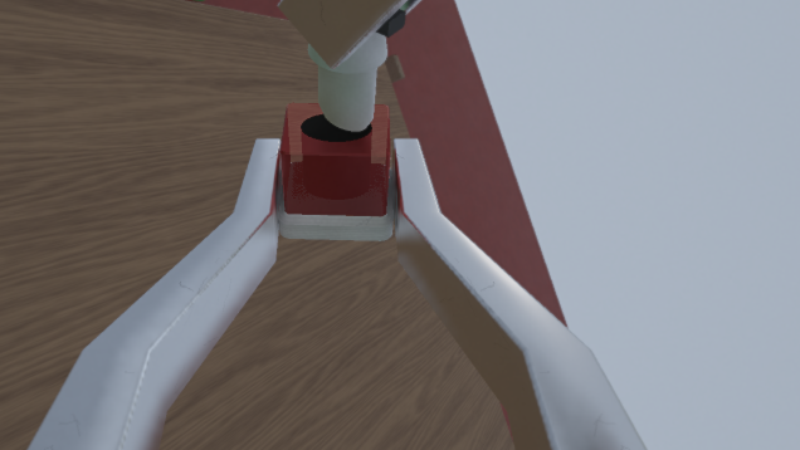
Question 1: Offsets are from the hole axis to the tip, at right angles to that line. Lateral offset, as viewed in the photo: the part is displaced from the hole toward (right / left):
Right
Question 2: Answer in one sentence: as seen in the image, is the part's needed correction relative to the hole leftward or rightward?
Its needed correction is leftward.
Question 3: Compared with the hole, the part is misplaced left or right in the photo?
Right
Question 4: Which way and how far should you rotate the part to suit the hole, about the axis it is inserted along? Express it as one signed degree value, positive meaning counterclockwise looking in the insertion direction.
+36.9°
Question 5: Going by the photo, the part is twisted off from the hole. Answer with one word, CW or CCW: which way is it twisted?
CW
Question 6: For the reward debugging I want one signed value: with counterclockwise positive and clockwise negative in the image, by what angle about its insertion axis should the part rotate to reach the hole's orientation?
36.9°
